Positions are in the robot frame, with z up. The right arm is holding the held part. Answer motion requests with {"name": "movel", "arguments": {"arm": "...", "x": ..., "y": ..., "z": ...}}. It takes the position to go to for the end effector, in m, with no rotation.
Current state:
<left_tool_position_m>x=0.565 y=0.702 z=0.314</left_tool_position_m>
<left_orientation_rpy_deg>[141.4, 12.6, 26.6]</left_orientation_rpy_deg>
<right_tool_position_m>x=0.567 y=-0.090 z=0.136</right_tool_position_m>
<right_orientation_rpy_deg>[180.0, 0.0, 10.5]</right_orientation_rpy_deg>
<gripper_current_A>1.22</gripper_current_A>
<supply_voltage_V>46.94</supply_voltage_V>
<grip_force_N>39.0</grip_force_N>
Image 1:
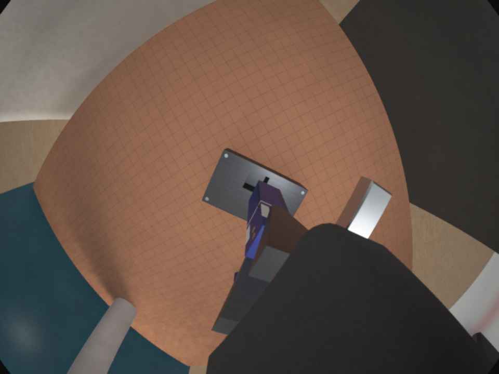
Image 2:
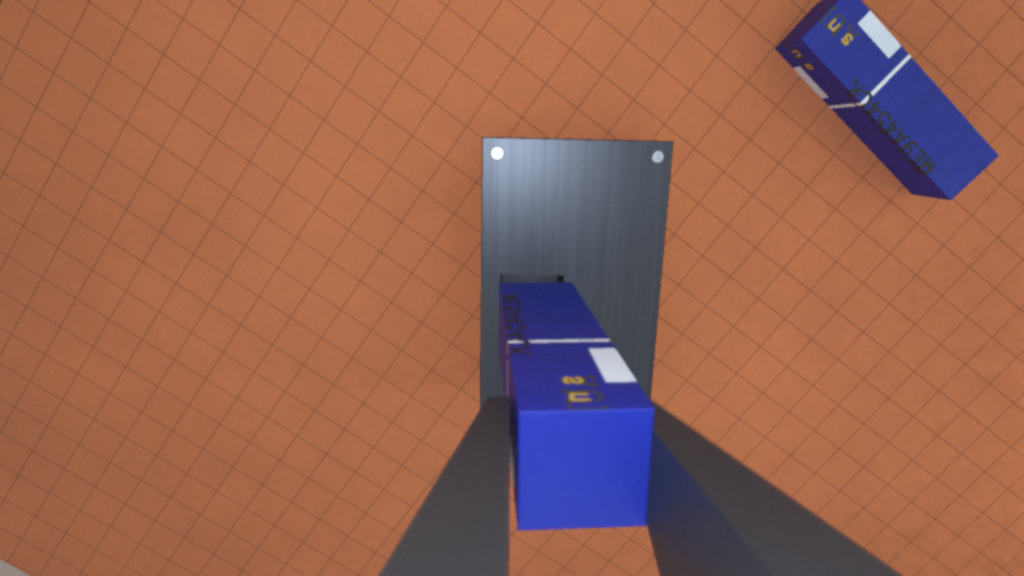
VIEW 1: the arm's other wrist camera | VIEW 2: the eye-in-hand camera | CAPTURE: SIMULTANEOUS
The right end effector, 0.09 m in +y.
{"name": "movel", "arguments": {"arm": "right", "x": 0.567, "y": 0.000, "z": 0.136}}
